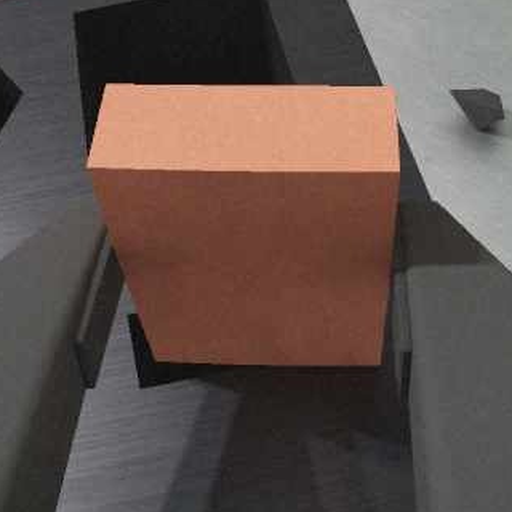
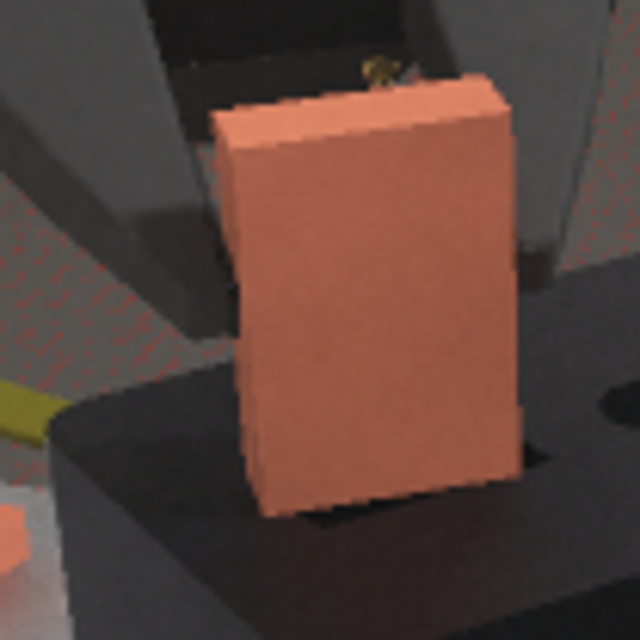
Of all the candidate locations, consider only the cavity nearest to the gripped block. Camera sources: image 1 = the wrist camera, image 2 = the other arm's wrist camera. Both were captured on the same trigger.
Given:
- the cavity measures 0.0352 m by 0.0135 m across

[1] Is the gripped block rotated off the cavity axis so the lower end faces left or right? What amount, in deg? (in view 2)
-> 0.4° right
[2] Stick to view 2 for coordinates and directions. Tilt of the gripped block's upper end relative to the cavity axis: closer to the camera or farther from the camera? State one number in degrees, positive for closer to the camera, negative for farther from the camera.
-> 1.8
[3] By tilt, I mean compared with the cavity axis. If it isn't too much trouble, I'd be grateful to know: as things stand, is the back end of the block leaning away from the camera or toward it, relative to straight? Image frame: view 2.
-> Toward
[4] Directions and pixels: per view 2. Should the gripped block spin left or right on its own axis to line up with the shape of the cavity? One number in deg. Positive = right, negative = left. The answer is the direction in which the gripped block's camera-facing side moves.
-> 15.7
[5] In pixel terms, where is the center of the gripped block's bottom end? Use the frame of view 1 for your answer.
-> (268, 329)
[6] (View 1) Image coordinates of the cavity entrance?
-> (241, 328)
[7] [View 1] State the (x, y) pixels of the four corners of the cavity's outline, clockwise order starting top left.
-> (126, 314), (338, 267), (361, 338), (140, 389)
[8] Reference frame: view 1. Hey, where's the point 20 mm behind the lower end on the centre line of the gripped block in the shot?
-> (260, 263)
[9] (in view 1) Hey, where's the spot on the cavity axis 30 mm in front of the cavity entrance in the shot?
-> (220, 228)
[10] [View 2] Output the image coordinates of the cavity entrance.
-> (414, 475)
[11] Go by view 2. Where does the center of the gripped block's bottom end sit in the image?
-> (382, 474)
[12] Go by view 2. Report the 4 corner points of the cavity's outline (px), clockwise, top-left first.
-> (273, 489), (500, 424), (553, 460), (321, 529)
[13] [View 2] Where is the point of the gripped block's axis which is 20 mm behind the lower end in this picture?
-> (374, 335)
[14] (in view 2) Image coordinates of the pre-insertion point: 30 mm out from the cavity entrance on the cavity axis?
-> (404, 259)
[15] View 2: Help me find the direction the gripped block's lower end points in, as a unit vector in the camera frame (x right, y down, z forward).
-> [0.04, 0.79, 0.61]
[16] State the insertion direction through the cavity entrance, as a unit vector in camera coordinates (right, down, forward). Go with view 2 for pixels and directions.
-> [0.04, 0.81, 0.59]
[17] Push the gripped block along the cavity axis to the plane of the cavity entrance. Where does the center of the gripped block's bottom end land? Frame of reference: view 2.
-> (382, 478)
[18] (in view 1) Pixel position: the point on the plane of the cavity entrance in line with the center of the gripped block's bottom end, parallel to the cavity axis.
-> (268, 330)
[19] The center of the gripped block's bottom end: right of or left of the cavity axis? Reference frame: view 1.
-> Right
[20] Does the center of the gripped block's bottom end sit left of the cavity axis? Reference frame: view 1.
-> No
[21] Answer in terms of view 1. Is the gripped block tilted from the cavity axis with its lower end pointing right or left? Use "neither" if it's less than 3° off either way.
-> neither
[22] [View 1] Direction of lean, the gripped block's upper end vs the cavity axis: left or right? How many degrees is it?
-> 1.1° right
